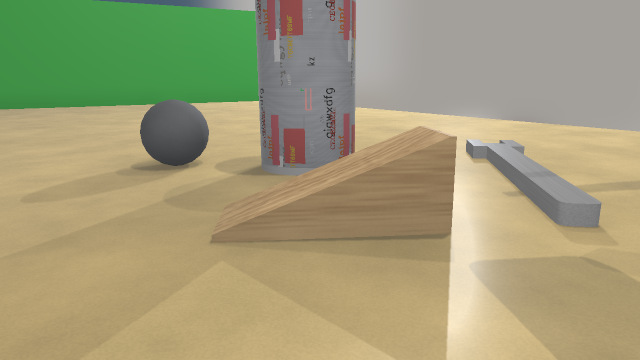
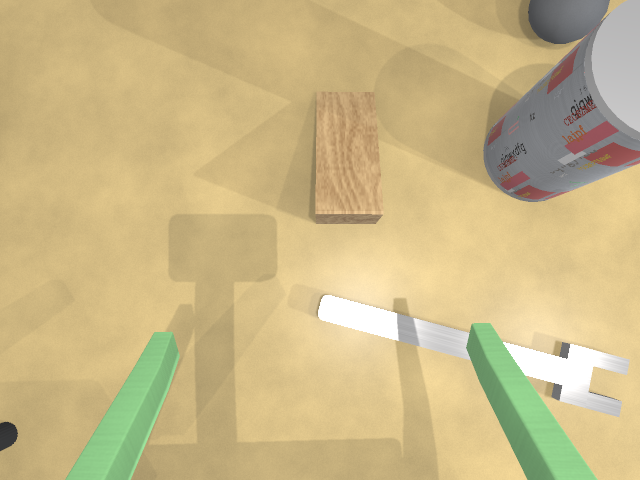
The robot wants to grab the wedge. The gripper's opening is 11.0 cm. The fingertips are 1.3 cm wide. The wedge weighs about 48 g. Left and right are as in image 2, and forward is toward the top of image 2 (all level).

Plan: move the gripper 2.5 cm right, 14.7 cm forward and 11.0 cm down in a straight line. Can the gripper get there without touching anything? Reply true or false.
true
